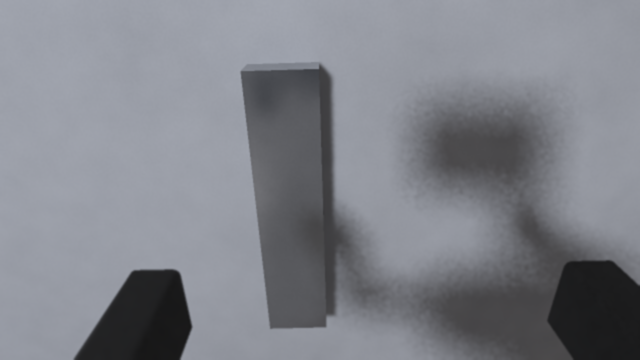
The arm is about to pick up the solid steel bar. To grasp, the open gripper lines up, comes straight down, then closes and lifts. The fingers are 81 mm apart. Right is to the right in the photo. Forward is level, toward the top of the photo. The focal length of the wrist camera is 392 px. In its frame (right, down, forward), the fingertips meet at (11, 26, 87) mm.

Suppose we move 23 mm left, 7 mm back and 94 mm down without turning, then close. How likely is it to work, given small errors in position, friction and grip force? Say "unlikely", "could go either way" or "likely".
likely
